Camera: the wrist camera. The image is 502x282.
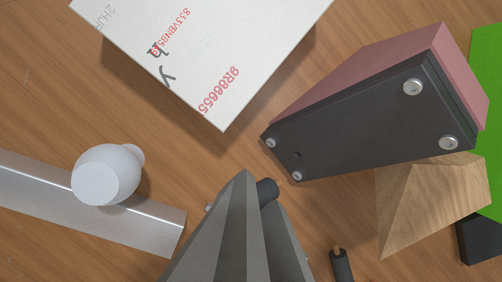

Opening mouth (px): [297, 154]
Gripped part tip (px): [279, 183]
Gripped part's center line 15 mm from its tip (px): [257, 195]
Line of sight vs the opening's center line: 51.3°
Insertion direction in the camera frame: [0.56, -0.60, 0.57]
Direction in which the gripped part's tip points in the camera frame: [0.69, -0.28, 0.67]
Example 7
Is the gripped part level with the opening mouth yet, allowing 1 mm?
No
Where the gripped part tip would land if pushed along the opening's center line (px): [298, 156]
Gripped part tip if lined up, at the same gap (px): [277, 181]
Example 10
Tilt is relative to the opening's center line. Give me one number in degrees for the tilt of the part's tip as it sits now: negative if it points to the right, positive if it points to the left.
-16.4°
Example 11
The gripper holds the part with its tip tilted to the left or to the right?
The tip is tilted to the right.
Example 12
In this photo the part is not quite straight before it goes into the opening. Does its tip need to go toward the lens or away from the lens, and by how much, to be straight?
Toward the lens, 13.2°
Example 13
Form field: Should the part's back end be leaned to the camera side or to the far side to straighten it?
The back end should be leaned 13.2° to the far side.
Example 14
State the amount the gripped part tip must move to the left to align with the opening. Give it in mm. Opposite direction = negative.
1.1
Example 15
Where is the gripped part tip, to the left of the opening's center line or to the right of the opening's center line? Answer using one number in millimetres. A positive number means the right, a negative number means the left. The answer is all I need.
1.1
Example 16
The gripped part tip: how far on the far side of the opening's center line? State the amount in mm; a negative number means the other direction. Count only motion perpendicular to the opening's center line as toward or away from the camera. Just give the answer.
0.7
